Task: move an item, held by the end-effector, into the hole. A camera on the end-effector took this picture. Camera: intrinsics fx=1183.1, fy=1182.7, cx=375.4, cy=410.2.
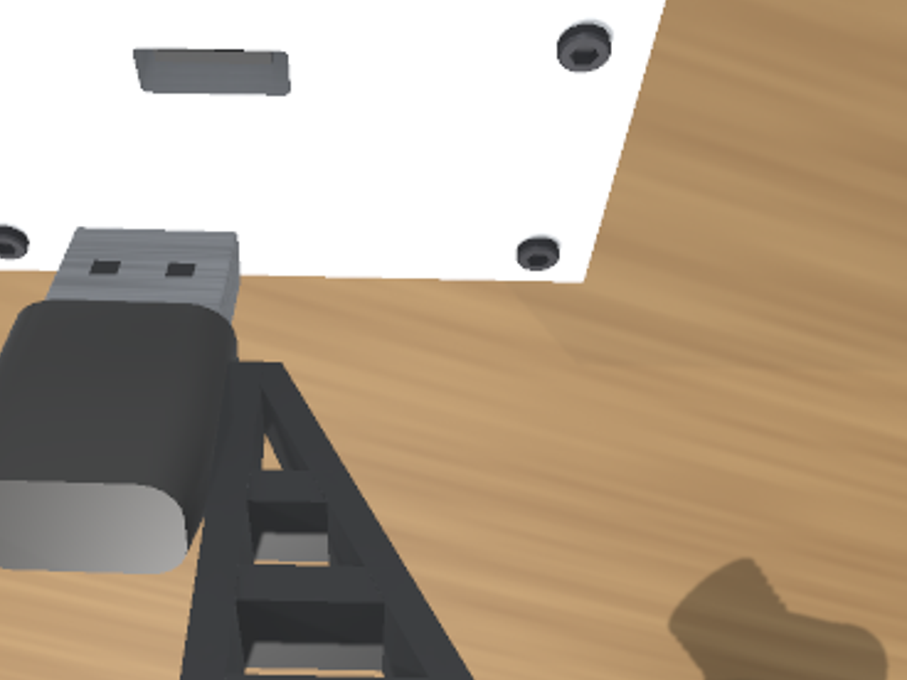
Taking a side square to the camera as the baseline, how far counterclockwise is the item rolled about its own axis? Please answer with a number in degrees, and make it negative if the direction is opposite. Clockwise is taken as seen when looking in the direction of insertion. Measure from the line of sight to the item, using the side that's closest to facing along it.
+20
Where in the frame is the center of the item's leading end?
(159, 254)
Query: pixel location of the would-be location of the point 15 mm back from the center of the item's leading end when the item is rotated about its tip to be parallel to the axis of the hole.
(136, 432)
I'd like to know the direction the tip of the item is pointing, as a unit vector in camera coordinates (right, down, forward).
[0.03, -0.63, 0.78]
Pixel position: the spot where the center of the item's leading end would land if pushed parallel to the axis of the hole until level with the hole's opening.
(183, 67)
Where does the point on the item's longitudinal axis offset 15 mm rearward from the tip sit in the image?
(120, 374)
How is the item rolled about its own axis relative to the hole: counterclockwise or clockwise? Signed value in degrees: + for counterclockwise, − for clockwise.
0
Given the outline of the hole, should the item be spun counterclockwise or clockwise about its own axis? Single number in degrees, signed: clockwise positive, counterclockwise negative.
0
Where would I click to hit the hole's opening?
(213, 72)
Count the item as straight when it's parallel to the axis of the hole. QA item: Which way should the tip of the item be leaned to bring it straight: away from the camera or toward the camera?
The tip should be leaned 22° toward the camera.
